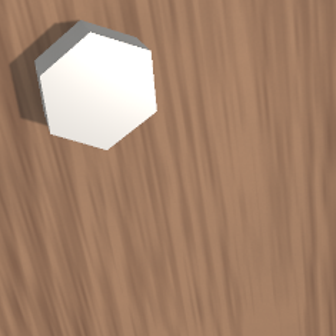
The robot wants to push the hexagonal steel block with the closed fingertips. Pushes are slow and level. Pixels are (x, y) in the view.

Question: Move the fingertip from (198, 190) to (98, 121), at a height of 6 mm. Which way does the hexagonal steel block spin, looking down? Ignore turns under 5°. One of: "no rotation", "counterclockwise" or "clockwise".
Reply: clockwise
